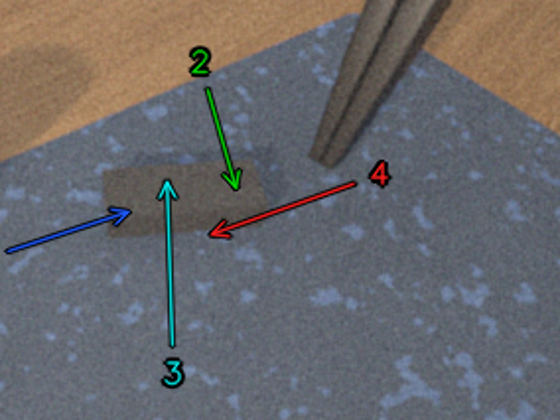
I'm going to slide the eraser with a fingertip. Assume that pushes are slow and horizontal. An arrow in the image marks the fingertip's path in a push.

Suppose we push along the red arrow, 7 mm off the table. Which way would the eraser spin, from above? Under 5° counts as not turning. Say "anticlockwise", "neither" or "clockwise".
clockwise
